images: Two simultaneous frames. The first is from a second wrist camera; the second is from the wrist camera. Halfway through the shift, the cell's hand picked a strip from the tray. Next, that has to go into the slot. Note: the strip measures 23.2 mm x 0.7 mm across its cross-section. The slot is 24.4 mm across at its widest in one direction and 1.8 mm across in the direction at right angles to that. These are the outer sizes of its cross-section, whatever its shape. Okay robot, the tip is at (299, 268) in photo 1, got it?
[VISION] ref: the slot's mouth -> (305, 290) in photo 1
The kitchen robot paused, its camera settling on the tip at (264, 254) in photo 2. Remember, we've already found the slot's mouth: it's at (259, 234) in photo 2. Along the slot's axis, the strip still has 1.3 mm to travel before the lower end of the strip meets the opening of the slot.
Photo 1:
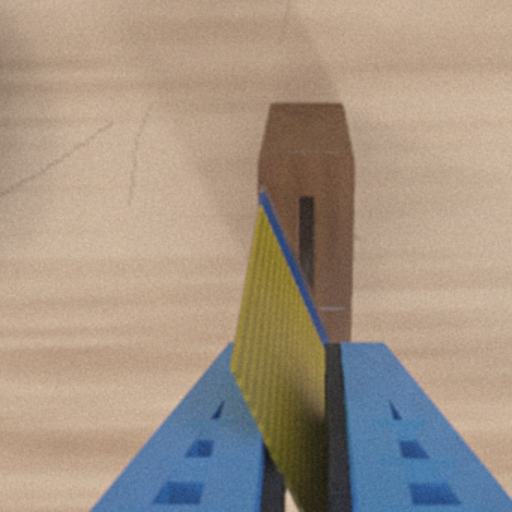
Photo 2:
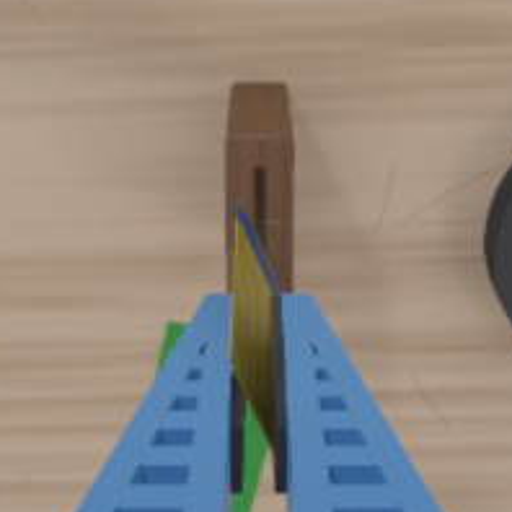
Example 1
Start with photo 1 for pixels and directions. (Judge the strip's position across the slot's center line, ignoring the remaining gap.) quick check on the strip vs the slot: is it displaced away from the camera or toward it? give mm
toward the camera, 3.3 mm
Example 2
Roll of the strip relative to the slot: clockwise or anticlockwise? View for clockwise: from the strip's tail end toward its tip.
Anticlockwise
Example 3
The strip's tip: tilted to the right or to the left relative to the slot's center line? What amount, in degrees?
0.0 degrees
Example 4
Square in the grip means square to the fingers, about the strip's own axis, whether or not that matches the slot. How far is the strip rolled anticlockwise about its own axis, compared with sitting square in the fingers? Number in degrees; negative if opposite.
22.4
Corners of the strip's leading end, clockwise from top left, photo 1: (261, 188), (266, 186), (334, 344), (330, 346)
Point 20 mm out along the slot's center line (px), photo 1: (305, 348)
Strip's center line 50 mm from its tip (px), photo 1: (294, 454)
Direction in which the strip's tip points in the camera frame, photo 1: [0.00, -0.40, 0.92]
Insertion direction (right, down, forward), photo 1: [0.00, -0.40, 0.92]
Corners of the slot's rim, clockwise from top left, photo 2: (254, 168), (264, 168), (264, 298), (254, 298)
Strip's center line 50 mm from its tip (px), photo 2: (266, 408)
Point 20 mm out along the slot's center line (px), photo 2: (259, 282)
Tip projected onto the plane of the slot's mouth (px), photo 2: (264, 251)
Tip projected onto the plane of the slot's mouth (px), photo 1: (299, 265)
